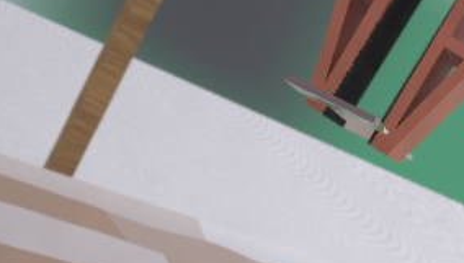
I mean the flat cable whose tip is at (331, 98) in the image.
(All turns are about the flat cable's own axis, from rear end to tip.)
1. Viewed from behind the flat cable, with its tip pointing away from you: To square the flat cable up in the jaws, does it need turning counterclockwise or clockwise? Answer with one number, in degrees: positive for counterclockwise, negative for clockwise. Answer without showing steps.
+7
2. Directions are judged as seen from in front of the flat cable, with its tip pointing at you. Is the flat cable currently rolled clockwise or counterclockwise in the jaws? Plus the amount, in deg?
Counterclockwise, 7°
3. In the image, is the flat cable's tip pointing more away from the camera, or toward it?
Toward
